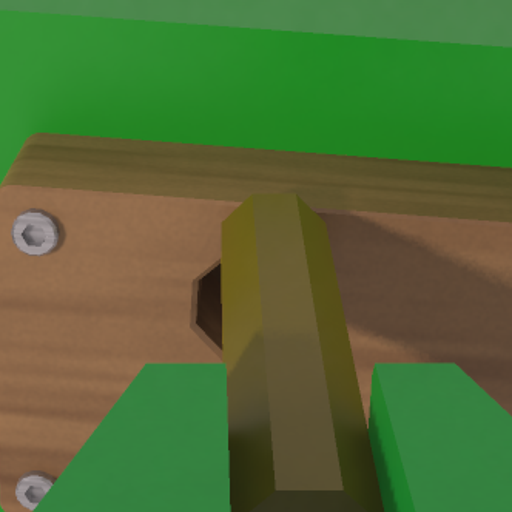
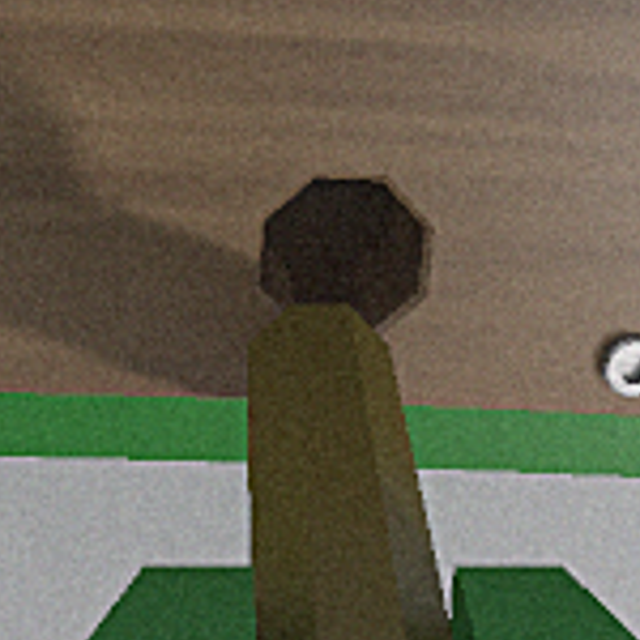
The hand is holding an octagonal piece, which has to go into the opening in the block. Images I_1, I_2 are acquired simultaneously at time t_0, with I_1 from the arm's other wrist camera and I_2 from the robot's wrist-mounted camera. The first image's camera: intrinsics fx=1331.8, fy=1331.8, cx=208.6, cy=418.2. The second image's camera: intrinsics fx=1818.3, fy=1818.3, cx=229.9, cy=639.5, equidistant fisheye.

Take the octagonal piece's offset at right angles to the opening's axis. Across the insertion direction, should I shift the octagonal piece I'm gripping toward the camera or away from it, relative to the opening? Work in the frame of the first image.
I should shift it away from the camera.
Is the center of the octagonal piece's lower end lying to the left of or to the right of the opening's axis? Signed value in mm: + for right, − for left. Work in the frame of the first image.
2.0
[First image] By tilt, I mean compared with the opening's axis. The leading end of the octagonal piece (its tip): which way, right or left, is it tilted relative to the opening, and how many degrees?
Left, 3.3°
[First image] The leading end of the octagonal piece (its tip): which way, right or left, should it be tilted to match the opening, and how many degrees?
Right, 3.3°
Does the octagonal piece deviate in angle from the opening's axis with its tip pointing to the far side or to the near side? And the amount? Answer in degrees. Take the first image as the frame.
near side, 0.3°
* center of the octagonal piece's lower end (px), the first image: [272, 243]
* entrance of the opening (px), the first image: [253, 309]
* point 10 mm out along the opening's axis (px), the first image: [250, 344]
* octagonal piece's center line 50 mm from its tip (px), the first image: [296, 461]
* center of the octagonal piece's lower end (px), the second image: [317, 372]
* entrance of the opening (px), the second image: [342, 259]
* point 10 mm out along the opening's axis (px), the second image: [356, 297]
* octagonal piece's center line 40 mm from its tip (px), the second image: [342, 586]
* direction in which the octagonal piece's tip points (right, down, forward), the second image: [0.00, -0.50, 0.87]
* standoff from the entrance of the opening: 2.2 mm
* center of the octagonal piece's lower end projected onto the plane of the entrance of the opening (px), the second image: [315, 363]
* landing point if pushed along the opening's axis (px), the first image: [273, 236]
